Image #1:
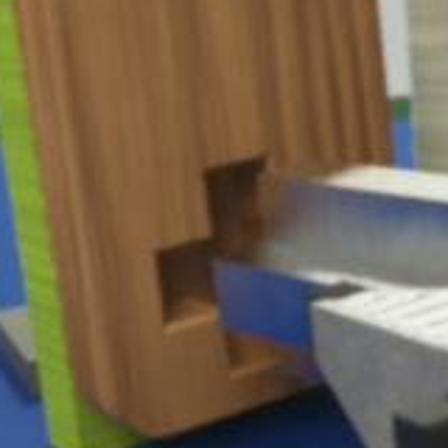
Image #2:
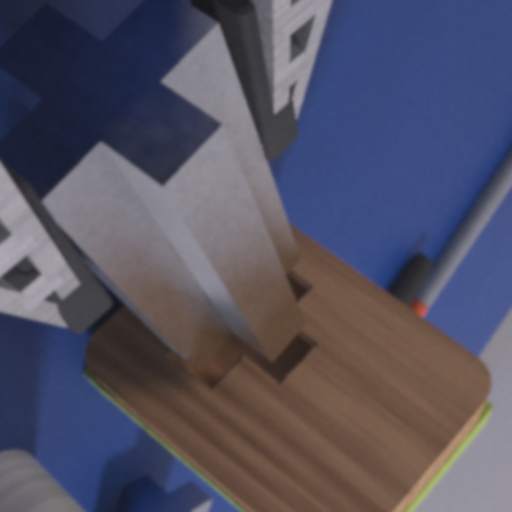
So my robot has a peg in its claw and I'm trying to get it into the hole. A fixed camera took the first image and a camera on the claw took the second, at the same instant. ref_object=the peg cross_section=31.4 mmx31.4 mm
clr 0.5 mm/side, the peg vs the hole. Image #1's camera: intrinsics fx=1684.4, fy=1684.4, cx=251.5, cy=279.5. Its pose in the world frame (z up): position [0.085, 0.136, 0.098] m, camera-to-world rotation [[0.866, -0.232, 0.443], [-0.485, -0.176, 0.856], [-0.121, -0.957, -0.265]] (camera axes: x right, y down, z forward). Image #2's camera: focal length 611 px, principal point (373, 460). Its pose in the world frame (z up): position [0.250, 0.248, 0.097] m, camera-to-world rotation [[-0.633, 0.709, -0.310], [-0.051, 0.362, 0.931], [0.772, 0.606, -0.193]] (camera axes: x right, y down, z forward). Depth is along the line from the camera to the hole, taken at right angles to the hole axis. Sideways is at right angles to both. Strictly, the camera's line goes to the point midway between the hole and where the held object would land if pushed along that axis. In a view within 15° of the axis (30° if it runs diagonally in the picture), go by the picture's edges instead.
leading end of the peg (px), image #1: (294, 266)
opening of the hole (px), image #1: (251, 266)
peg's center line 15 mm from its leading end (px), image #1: (362, 279)
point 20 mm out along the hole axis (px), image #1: (324, 286)
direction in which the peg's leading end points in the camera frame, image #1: [-0.64, -0.14, 0.75]
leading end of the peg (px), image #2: (232, 300)
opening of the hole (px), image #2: (241, 320)
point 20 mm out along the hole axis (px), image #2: (220, 265)
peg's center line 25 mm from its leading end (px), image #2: (187, 227)
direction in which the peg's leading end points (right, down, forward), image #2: [0.08, 0.23, 0.97]
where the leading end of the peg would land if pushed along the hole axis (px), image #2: (242, 327)
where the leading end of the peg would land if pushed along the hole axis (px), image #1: (256, 255)
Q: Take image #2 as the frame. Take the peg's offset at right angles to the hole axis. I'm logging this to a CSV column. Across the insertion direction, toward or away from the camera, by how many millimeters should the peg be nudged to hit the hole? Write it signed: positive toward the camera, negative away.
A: -1.8
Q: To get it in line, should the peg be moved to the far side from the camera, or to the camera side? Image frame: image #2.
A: To the far side from the camera, 1.8 mm.
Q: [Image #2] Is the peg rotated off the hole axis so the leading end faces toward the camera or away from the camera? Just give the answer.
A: away
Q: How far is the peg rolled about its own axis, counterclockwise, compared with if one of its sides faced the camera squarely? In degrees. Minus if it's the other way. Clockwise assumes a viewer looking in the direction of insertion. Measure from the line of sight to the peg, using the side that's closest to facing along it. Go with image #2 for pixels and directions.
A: 19
